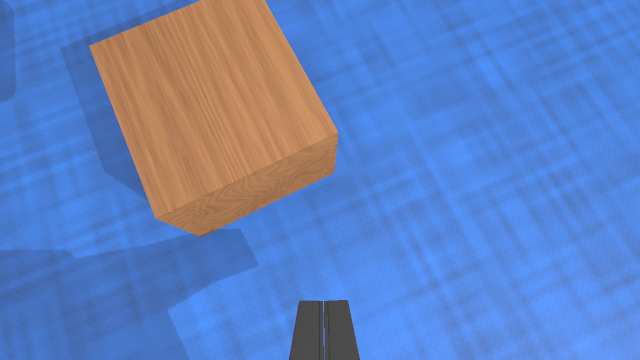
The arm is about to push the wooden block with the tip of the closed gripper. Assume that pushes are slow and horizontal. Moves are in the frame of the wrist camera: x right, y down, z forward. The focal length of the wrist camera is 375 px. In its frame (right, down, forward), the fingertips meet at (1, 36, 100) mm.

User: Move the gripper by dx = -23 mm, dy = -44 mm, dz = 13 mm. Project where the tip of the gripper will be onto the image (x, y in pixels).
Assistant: (247, 156)

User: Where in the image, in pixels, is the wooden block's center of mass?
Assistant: (225, 116)

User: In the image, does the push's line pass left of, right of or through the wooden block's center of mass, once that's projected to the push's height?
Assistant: Through it

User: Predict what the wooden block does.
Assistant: It slides along with almost no turn.
